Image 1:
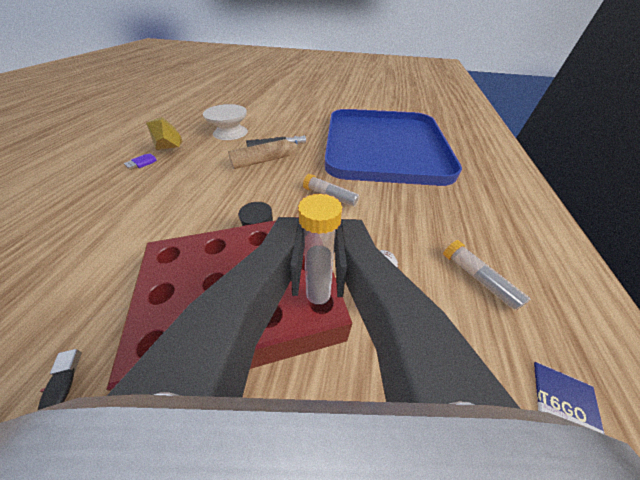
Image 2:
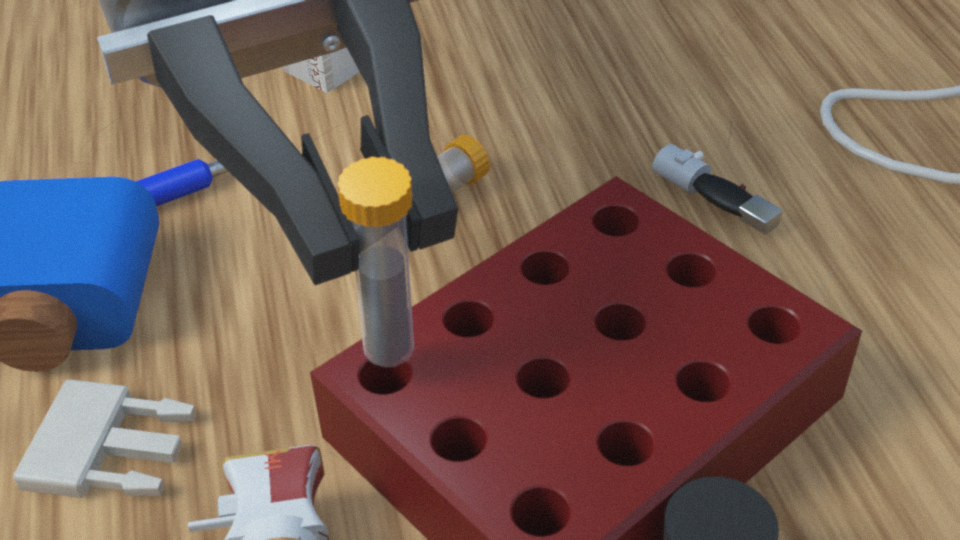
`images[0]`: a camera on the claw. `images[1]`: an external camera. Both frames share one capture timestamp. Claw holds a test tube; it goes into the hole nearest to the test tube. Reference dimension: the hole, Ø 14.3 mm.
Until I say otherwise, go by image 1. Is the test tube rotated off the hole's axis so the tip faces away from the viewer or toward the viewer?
toward

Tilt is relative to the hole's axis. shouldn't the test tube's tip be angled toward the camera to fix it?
no

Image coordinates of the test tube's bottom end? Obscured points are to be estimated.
(318, 294)

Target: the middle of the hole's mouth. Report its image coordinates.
(321, 302)

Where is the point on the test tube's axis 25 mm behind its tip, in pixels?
(318, 266)

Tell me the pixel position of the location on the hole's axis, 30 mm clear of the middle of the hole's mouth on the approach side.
(322, 273)

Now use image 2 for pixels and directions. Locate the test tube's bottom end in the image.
(389, 349)

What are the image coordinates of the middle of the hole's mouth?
(385, 373)

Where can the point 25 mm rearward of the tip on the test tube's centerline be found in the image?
(383, 286)

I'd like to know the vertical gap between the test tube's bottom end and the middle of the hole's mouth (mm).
9

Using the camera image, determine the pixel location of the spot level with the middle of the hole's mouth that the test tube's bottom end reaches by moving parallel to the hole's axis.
(391, 371)

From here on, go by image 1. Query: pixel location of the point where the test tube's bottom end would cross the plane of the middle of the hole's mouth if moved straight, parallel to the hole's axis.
(318, 301)
